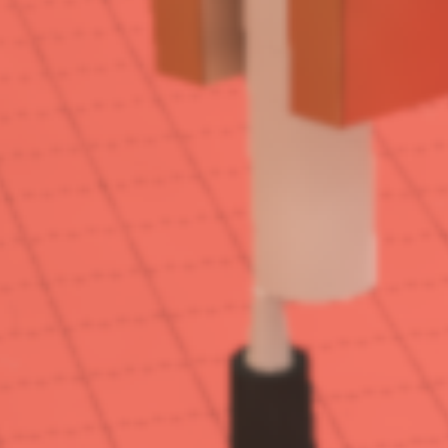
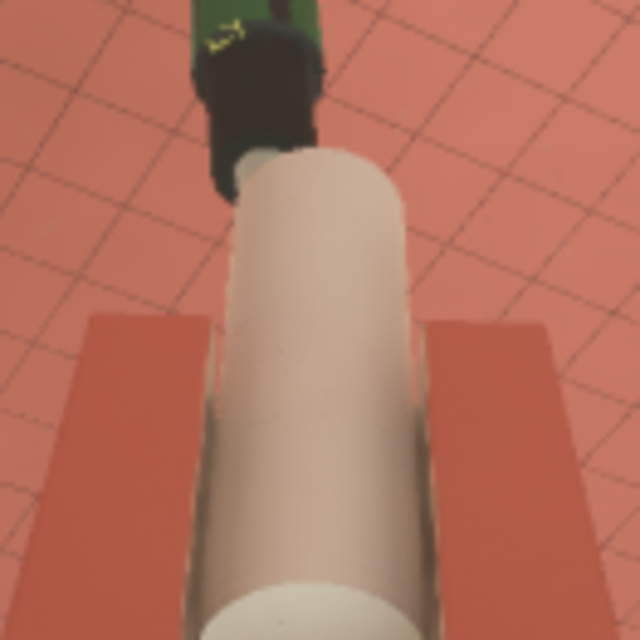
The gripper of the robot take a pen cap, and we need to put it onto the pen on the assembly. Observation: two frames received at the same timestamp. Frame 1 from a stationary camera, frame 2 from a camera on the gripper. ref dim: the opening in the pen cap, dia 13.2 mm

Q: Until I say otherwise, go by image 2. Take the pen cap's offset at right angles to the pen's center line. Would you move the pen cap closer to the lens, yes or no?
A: No

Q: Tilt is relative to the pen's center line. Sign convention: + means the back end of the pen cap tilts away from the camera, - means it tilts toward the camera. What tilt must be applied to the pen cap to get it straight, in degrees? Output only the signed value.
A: +4

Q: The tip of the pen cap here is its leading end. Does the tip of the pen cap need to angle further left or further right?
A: Further left

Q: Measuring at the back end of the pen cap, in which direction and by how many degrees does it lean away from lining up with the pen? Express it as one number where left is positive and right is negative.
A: +4°

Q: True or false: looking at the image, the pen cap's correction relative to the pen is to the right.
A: False

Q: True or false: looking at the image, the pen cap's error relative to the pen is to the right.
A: True
